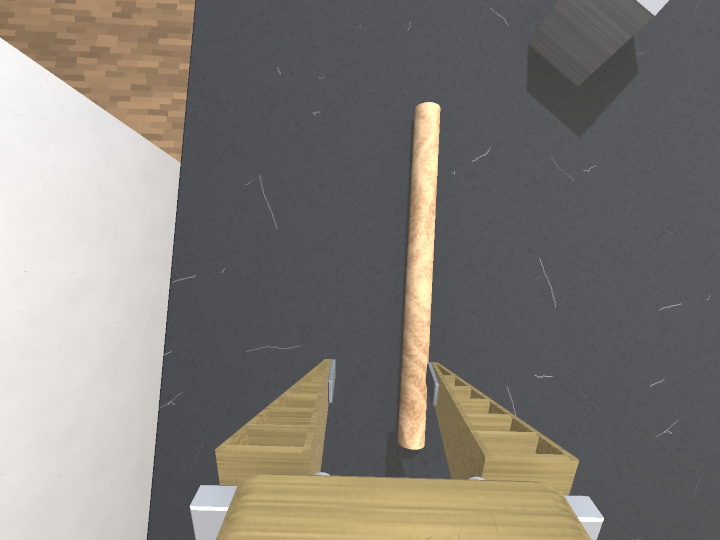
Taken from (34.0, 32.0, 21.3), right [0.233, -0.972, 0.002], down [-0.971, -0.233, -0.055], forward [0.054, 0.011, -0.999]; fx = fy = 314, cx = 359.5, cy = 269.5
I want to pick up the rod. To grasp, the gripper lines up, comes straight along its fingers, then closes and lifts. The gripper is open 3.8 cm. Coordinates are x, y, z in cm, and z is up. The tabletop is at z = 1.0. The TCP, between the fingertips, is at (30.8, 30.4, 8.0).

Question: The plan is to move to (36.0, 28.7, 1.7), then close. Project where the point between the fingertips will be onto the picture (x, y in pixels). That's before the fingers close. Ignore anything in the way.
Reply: (419, 268)

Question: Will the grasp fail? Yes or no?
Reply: No
